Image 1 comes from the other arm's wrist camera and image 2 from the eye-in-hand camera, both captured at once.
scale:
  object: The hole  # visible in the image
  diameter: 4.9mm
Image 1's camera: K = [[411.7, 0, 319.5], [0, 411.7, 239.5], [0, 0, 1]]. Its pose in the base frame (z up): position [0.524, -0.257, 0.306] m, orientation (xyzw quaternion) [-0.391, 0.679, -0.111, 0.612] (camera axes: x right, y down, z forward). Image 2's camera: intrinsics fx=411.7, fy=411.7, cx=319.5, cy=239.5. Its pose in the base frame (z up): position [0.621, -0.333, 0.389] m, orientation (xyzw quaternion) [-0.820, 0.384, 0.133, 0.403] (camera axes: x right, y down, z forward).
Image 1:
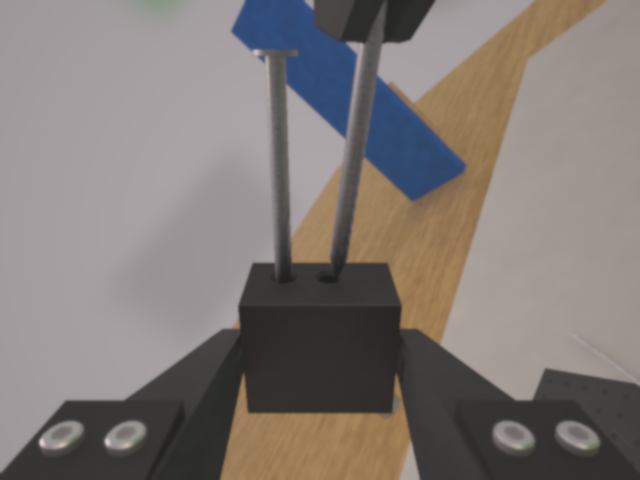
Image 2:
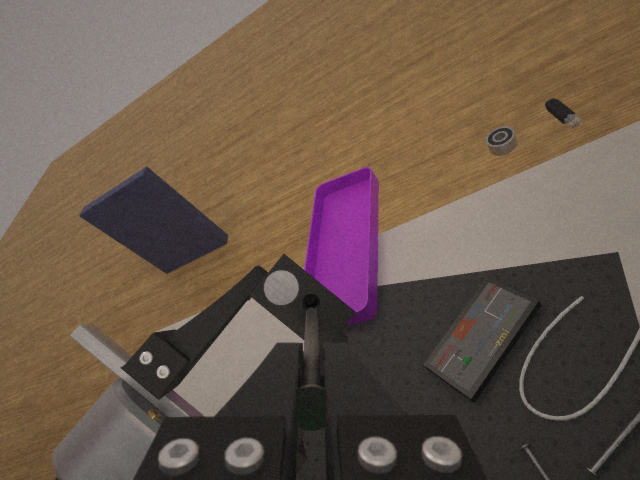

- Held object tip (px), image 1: [335, 279]
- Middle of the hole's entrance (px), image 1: [329, 276]
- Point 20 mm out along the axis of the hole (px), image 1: [329, 199]
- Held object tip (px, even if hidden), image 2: [311, 308]
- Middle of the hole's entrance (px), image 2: [311, 302]
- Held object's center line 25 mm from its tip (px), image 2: [311, 328]
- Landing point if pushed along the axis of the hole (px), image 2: [311, 308]
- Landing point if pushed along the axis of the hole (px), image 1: [335, 280]

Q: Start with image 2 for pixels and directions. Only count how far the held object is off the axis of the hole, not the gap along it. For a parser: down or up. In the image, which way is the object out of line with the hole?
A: down

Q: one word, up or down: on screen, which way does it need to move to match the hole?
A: up

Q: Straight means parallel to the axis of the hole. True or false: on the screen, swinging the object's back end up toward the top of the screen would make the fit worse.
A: False

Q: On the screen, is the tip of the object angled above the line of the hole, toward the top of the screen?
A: Yes

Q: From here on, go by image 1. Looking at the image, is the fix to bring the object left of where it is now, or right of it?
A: The fix is to bring it left.

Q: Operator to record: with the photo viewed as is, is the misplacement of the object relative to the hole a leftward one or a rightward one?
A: Rightward

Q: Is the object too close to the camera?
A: Yes.

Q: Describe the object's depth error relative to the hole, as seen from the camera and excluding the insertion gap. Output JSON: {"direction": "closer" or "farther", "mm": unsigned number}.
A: {"direction": "closer", "mm": 1.7}

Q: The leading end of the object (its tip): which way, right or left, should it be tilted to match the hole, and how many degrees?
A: Right, 6°

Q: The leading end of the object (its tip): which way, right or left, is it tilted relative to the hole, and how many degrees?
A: Left, 6°
